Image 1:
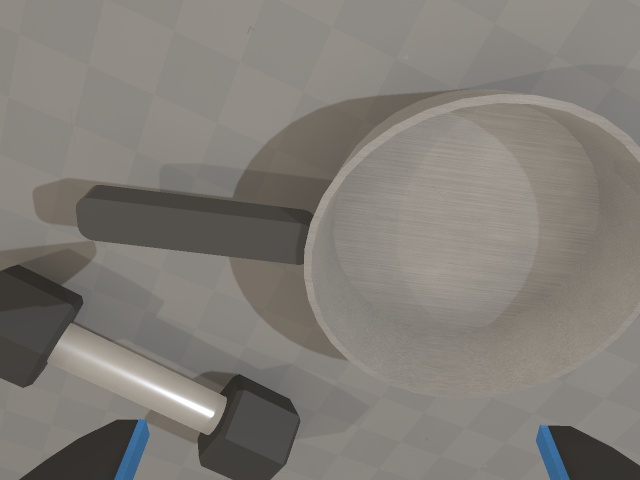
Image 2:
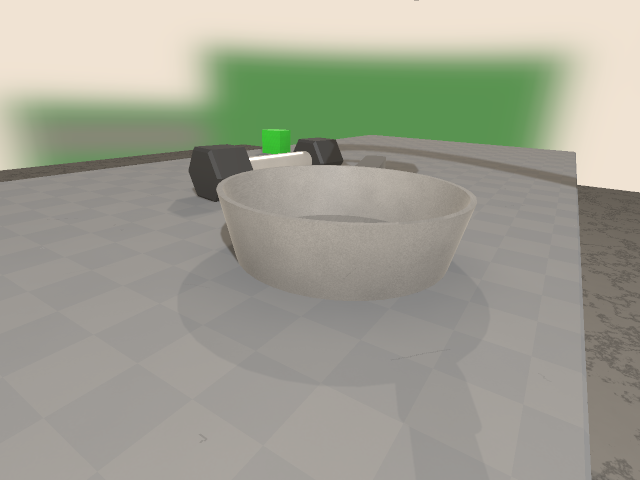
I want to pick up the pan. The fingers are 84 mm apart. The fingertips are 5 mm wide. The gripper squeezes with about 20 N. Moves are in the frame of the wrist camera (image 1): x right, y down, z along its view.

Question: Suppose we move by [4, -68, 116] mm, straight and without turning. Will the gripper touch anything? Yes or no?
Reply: No
